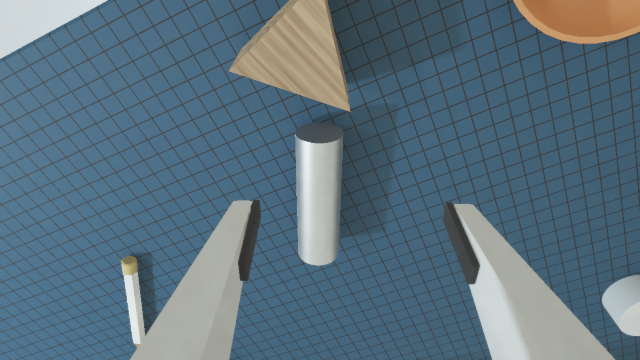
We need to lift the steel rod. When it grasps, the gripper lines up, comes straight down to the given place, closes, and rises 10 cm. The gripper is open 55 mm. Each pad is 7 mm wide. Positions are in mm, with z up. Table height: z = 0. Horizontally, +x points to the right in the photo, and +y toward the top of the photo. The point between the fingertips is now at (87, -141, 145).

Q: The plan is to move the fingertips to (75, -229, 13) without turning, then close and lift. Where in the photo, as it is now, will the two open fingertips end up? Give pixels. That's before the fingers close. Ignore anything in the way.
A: (276, 201) and (359, 202)

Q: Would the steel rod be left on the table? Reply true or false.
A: false
